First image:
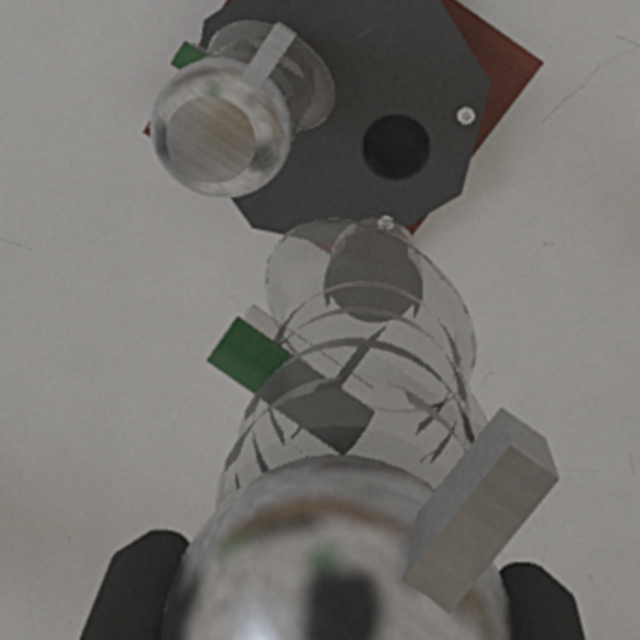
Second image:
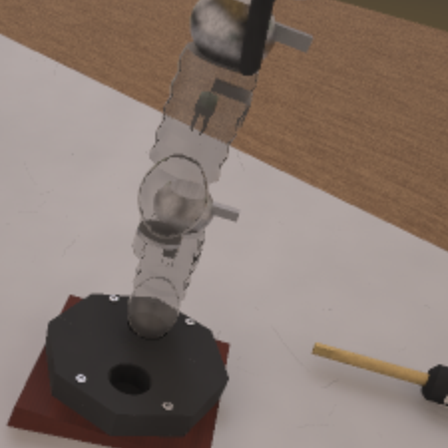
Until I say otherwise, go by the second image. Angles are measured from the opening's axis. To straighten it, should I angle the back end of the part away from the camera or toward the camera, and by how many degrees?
Toward the camera, 4.3 degrees

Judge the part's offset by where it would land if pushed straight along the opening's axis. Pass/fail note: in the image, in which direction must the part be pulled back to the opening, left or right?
Right

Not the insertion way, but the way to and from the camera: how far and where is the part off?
2.5 mm too far from the camera

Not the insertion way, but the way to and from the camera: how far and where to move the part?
2.5 mm closer to the camera

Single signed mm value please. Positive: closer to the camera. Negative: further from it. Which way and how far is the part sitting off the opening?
-2.5

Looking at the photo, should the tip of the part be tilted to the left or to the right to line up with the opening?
To the right.

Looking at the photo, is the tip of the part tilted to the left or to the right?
To the left.

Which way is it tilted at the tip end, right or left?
left
